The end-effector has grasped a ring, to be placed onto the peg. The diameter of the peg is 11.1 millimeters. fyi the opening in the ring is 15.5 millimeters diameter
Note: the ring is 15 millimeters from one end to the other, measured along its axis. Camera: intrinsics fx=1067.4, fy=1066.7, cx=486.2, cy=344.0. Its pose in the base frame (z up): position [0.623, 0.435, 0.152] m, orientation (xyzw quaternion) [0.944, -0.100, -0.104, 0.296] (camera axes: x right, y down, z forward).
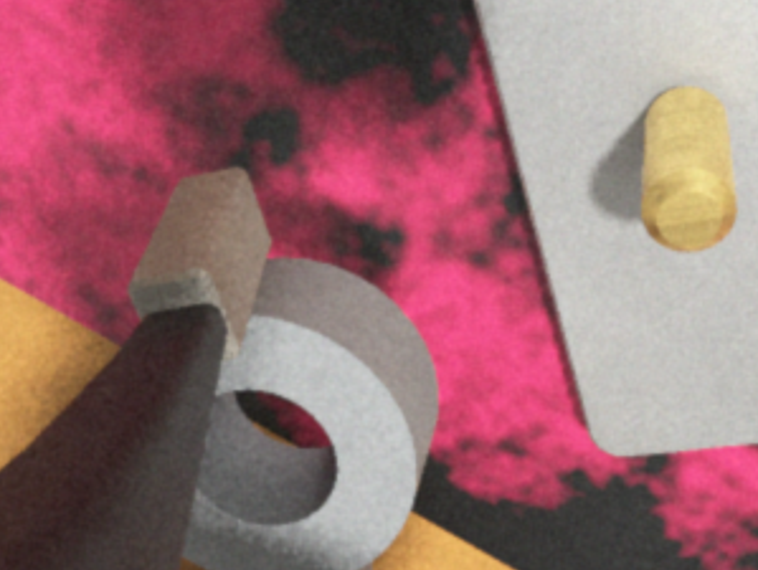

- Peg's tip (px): x=689, y=219
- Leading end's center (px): x=300, y=388
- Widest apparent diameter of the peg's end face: 65 px
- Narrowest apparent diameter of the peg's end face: 56 px
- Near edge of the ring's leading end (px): x=318, y=260
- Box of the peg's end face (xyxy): [656, 190, 721, 247]
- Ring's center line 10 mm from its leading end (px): x=274, y=433
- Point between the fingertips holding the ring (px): x=287, y=378
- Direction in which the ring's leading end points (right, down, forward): [0.11, -0.43, 0.90]
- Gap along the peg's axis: 22.9 mm
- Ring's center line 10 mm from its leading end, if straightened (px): x=273, y=447
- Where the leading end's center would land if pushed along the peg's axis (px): x=350, y=277

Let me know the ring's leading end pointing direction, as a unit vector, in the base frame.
[-0.07, -0.17, -0.98]

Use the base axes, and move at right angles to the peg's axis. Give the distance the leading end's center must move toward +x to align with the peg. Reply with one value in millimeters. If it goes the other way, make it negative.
42.9

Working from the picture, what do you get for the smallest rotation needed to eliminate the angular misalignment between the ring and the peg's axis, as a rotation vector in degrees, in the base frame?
[10, -4, 0]

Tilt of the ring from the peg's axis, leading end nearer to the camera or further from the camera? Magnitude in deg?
Further, 10°

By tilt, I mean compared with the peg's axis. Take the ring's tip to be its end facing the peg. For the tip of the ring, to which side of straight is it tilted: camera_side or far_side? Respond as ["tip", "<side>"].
["tip", "far_side"]

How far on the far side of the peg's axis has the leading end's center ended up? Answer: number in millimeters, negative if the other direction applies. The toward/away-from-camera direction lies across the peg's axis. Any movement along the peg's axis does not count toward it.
18.9

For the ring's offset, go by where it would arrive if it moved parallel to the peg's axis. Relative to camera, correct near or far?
Near
